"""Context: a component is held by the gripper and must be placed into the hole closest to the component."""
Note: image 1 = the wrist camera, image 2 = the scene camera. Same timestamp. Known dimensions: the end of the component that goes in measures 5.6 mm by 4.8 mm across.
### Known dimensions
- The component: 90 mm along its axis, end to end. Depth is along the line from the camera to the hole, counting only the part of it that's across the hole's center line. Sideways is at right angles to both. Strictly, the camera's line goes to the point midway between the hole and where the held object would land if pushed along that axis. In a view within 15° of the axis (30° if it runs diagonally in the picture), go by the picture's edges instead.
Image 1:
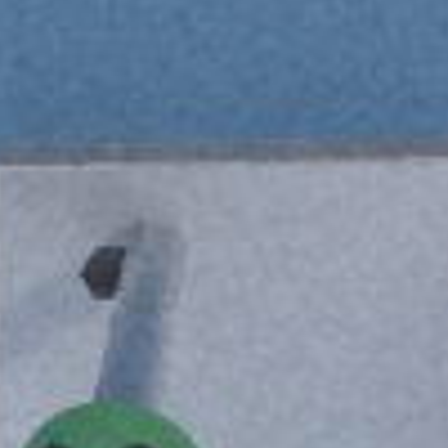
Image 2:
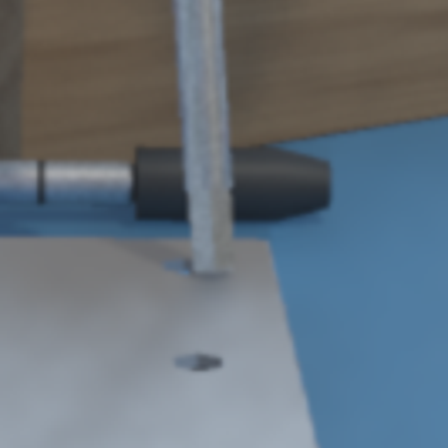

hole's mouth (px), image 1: (111, 273)
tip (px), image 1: (157, 242)
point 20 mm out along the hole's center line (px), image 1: (147, 344)
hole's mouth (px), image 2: (185, 265)
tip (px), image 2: (214, 270)
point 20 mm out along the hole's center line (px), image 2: (189, 107)
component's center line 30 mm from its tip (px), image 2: (198, 23)
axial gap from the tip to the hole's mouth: 0.7 mm
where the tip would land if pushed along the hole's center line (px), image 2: (214, 276)
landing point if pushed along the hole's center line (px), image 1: (156, 240)
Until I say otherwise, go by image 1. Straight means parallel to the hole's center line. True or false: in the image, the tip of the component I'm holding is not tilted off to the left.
True
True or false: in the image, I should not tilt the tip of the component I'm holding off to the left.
False
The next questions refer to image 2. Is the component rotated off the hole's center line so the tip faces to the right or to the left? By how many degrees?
right, 5.3°
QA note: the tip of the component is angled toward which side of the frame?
Right
